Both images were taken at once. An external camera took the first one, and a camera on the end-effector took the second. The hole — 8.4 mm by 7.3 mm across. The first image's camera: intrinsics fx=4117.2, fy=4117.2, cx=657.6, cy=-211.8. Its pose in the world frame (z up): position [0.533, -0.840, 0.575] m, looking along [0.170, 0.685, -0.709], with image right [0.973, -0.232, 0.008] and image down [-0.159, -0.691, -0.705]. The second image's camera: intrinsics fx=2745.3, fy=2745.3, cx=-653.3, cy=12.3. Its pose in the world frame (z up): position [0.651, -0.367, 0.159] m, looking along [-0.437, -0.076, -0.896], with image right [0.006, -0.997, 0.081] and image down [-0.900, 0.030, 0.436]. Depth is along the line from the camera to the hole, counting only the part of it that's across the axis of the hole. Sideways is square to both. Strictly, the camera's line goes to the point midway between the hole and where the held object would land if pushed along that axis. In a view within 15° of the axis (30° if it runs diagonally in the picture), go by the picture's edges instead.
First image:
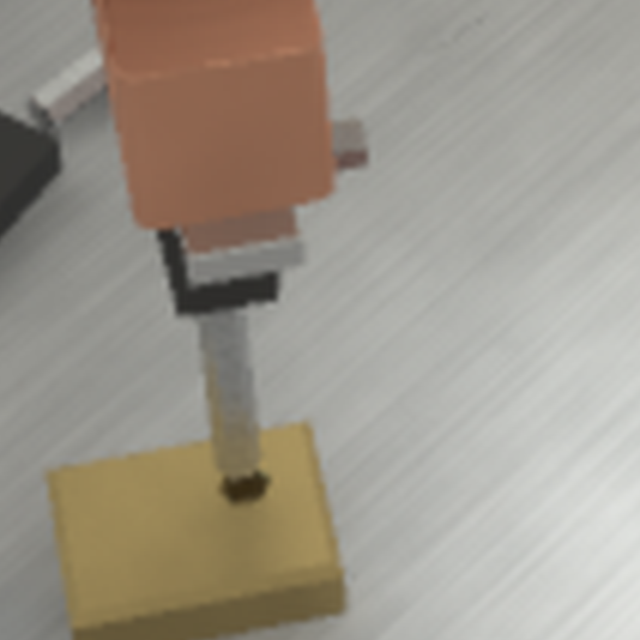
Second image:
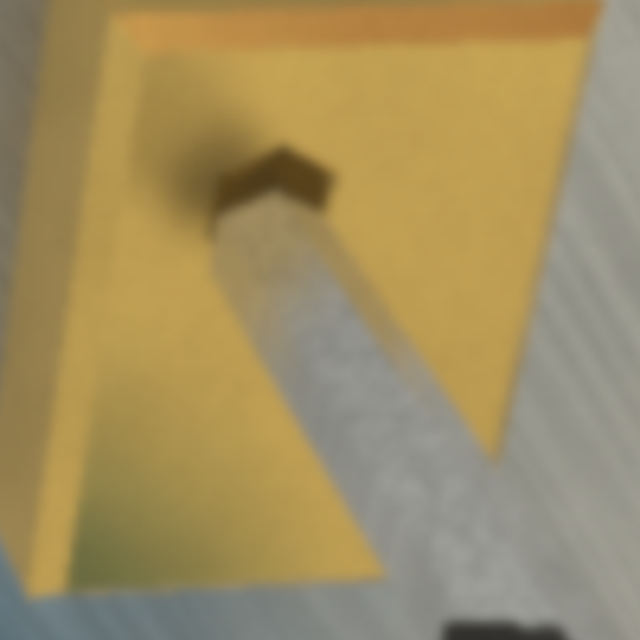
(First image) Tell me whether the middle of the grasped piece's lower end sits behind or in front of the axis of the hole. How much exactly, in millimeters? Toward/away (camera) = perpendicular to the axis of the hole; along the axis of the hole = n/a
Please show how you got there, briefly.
The first image: leading end at [238, 463], hole at [244, 484]
The second image: leading end at [264, 240], hole at [272, 206]
Let g be the gap along the axis, d the offset away from the first image's camera, and s the offset to the right in the first image
s ≈ -0.5 mm
In the first image it looks 3.5 mm out along the axis: 0.58 g + 0.81 d = 3.5
In the second image it looks 1.4 mm out along the axis: 0.61 g - 0.55 d - 0.57 s = 1.4
Solving: g = 3.5 mm, d = 1.8 mm
=> 1.8 mm behind

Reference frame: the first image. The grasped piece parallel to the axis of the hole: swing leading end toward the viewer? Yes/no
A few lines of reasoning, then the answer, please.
If it were straight, the grasped piece would be seen about 36° from end-on
It's seen about 39° from end-on
Its tail end leans 39 - 36 = 3° away from the viewer, so its leading end points toward the viewer
=> No

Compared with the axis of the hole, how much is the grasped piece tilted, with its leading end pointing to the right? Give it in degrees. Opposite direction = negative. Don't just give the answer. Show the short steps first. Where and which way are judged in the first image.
Leading end at [238, 463]
30 mm back along its center line: [224, 344]
If it were straight, that would be at [226, 352]
The difference has a component of 1.1 px to the left
At about 6.32 px/mm, that's 1.1 / 6.32 = 0.2 mm
Its tail end leans asin(0.2 / 30) = 0° that way
=> 0
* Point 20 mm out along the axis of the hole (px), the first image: [236, 411]
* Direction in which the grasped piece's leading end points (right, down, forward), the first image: [0.01, 0.74, 0.67]
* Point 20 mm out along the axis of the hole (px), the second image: [406, 380]
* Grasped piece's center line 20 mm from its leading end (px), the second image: [380, 423]
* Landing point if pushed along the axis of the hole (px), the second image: [243, 212]
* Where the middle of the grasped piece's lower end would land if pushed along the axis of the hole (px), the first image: [239, 475]

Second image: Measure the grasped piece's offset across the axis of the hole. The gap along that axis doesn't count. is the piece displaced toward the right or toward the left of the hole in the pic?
toward the left

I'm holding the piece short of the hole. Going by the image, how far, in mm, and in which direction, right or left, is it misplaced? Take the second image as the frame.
1.7 mm, left
